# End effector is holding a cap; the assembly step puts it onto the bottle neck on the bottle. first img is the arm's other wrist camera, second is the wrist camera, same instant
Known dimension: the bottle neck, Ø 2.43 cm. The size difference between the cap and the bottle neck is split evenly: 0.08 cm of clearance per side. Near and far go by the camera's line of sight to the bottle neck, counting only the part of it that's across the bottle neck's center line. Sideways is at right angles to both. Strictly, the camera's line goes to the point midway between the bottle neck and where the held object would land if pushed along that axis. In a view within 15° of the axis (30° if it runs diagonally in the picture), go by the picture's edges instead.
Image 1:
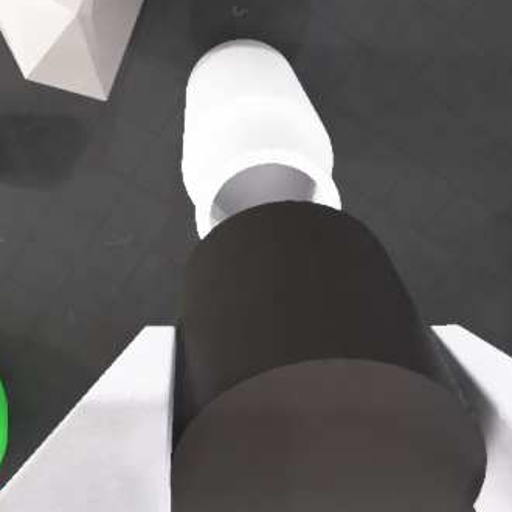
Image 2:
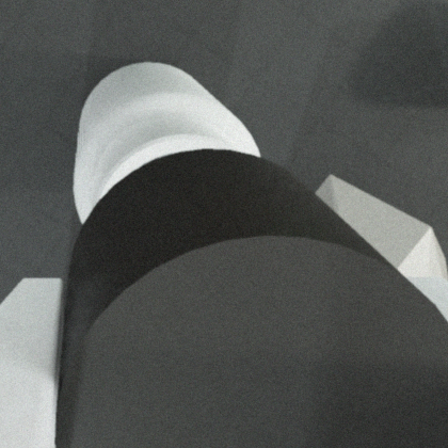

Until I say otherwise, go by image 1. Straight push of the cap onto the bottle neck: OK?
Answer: Yes. It's lined up and straight, so push it straight on.
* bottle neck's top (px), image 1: [268, 218]
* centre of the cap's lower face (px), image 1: [285, 295]
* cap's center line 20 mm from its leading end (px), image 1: [307, 399]
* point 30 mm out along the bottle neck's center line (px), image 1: [292, 325]
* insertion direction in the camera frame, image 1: [0.02, -0.46, 0.89]
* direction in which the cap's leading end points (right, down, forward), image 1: [0.02, -0.46, 0.89]
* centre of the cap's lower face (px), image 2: [207, 284]
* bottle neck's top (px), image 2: [184, 226]
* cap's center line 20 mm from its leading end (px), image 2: [239, 370]
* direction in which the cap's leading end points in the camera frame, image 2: [0.02, -0.18, 0.98]
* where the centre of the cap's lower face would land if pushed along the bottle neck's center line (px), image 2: [184, 223]
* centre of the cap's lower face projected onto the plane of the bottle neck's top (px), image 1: [268, 219]
